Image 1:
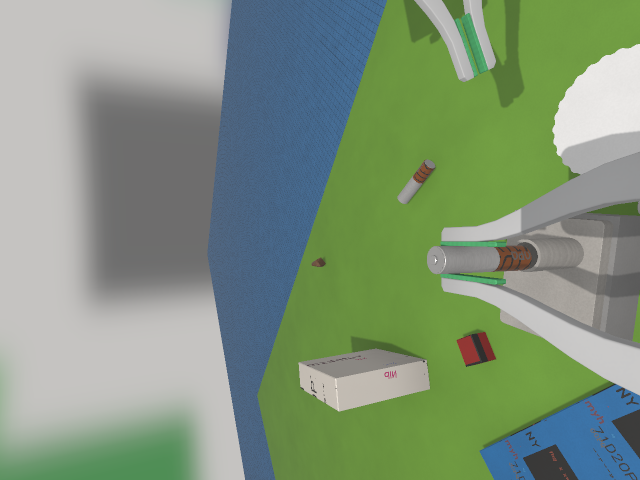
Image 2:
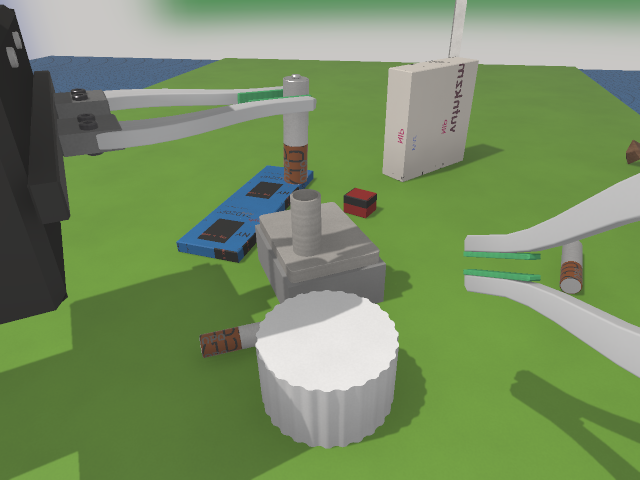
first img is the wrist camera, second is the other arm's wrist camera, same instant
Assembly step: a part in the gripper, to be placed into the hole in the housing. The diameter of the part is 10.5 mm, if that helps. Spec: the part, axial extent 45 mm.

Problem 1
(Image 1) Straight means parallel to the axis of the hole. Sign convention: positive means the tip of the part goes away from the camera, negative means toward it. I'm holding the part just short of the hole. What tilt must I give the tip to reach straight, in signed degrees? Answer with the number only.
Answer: 2
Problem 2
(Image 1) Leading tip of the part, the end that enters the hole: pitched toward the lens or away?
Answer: Toward the lens
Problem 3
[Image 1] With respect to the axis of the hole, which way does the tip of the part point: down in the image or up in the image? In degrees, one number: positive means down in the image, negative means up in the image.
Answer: 2
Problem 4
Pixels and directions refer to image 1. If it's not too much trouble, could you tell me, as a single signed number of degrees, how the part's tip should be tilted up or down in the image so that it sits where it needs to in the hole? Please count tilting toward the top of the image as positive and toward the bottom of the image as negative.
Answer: +2°
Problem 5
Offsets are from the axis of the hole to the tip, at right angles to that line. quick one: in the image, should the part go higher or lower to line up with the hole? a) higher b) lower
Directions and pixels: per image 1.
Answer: a
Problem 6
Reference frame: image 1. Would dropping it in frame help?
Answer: No
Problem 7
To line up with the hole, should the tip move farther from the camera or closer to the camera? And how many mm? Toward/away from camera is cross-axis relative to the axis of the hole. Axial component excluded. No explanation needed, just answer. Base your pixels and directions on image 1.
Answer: 4.4 mm farther
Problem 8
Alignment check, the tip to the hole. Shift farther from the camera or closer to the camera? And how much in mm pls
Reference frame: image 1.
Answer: 4.4 mm farther
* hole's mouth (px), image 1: (524, 255)
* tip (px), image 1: (520, 257)
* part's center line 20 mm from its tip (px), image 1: (484, 258)
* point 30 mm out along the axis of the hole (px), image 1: (474, 259)
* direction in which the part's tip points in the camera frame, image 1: [0.93, 0.00, 0.38]
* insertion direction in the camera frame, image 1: [0.91, -0.03, 0.41]
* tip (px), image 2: (295, 180)
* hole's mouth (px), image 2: (305, 195)
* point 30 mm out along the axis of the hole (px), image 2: (303, 131)
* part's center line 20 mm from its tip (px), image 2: (295, 136)
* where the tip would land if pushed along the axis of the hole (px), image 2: (296, 197)
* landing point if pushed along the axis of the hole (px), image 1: (534, 256)
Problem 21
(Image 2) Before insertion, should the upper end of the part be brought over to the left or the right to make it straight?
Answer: left
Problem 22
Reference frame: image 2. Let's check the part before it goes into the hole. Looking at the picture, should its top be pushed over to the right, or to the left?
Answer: Left
